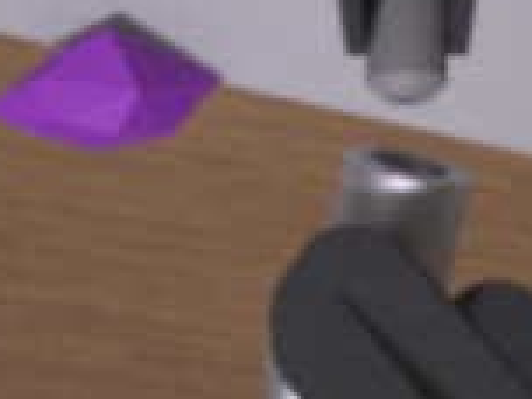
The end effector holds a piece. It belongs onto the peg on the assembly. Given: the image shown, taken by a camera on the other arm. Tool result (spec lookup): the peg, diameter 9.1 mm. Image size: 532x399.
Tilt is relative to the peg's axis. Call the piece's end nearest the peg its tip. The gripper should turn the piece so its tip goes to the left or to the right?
So the tip goes to the left.
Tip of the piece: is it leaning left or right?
Right.
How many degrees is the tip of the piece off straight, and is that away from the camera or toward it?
22°, toward the camera
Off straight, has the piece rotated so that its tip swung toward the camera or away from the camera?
Toward the camera
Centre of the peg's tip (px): (407,98)
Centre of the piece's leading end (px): (410,163)
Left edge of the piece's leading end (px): (347,149)
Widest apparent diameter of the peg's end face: 50 px
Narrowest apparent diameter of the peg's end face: 12 px
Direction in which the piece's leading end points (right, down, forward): [0.22, -0.94, -0.27]
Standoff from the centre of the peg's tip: 7.4 mm
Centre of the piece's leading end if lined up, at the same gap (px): (407,164)
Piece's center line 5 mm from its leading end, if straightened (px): (410,208)
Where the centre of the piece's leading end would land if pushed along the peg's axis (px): (410,97)
